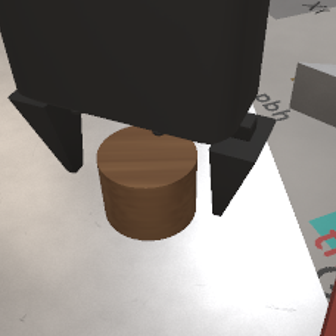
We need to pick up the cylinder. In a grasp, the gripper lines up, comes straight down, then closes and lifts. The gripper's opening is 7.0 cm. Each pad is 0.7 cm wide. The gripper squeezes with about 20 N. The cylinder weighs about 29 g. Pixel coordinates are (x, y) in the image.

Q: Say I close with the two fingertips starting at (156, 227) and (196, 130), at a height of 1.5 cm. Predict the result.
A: It's held firmly, and lifts cleanly.
